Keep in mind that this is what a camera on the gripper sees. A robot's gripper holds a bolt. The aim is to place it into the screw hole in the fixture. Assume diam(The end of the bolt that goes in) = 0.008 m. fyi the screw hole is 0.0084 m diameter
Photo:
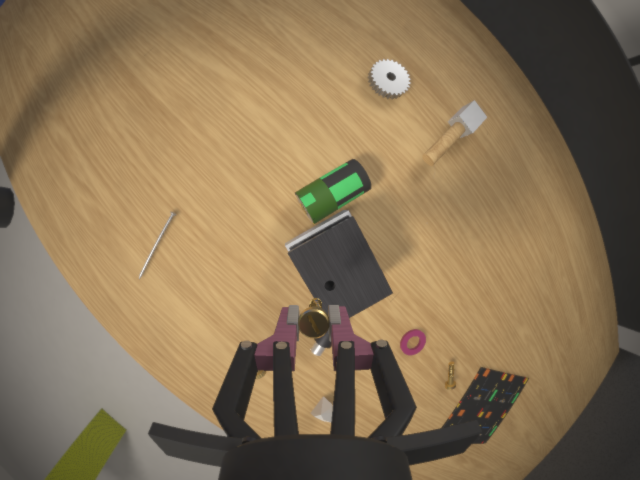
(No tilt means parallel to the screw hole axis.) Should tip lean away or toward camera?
toward

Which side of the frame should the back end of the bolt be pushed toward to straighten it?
Right

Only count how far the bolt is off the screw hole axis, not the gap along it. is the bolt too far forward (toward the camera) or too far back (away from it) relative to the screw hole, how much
too far forward, 3.5 mm

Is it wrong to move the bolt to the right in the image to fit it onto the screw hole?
No

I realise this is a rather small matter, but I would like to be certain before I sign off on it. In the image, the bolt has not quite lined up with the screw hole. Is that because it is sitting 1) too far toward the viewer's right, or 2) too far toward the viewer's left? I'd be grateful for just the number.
2

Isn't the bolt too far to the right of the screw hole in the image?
No
